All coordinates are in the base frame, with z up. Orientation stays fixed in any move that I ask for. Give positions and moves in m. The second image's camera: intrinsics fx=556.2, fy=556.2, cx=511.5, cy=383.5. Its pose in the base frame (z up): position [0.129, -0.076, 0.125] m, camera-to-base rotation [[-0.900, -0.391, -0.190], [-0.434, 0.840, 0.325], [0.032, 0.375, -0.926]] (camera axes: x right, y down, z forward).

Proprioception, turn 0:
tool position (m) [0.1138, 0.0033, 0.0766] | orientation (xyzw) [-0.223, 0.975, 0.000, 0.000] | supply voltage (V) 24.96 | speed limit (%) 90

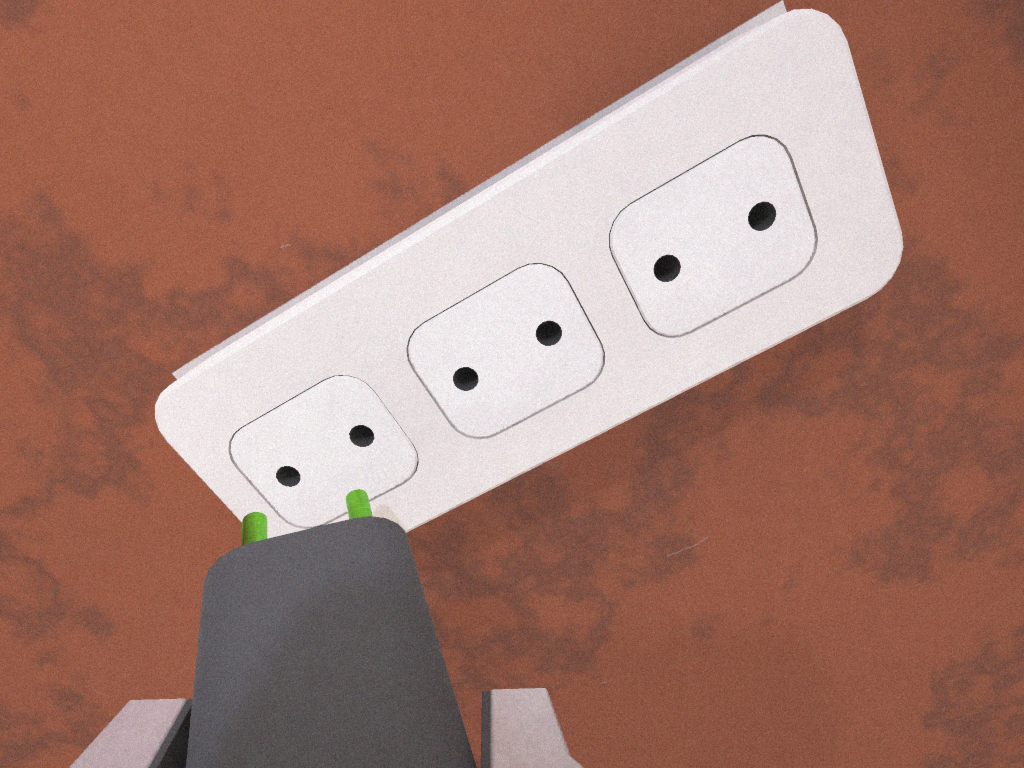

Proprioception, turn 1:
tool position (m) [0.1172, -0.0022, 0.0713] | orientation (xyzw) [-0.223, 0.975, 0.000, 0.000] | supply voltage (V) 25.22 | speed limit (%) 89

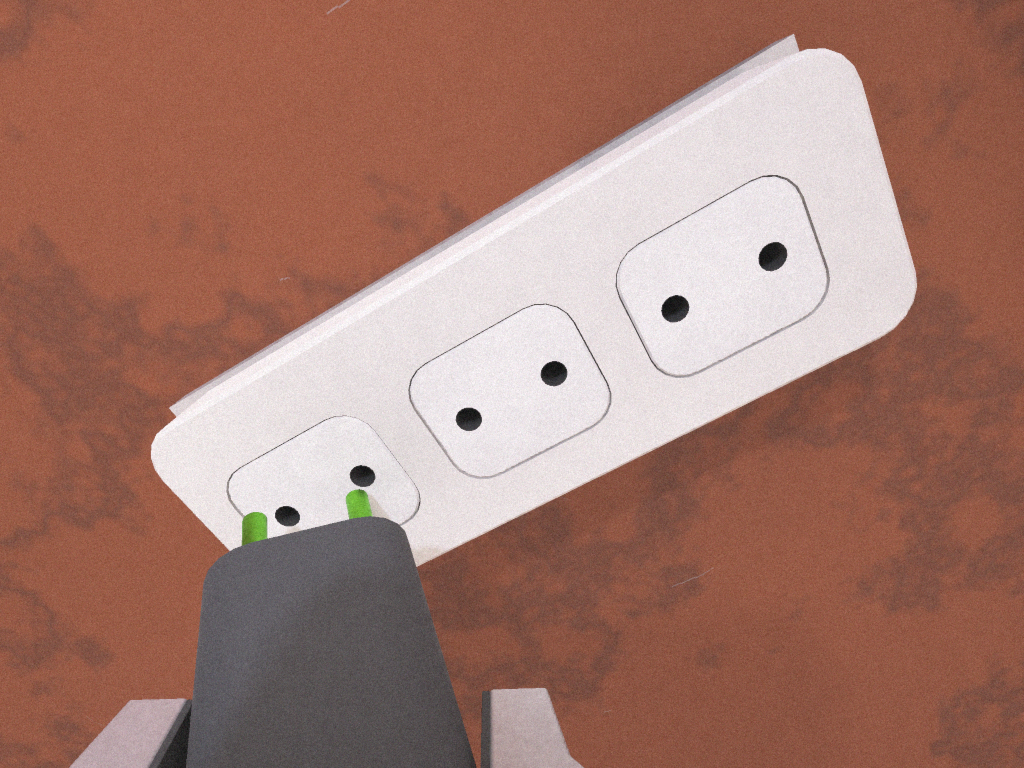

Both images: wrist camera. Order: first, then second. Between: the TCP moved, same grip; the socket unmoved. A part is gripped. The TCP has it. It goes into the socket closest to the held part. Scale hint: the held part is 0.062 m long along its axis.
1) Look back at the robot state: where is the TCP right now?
[0.1172, -0.0022, 0.0713]
